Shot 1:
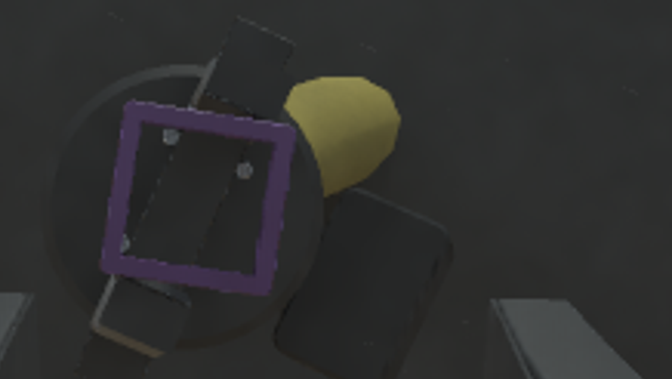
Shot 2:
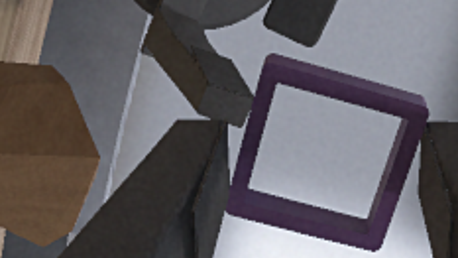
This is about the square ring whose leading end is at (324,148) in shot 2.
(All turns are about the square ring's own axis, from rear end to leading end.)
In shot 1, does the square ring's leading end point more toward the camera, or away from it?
toward

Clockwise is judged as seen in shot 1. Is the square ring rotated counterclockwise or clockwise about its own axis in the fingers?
counterclockwise
